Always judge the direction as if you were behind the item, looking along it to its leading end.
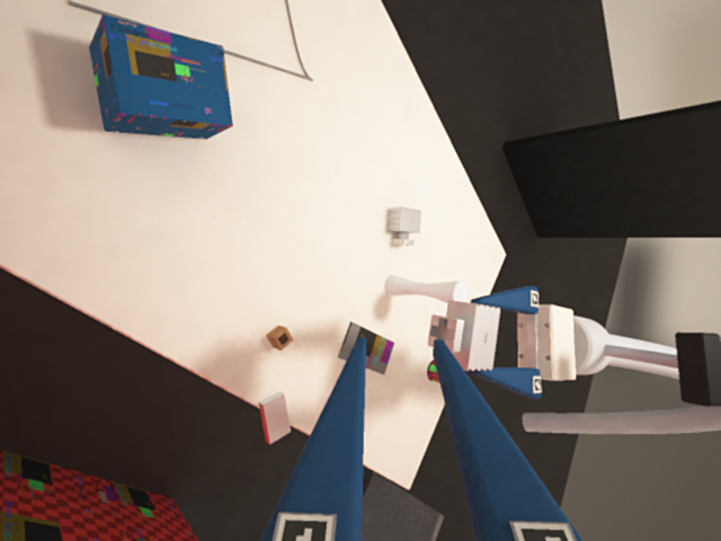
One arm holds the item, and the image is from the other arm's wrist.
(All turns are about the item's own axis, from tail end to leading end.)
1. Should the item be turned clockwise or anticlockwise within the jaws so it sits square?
clockwise
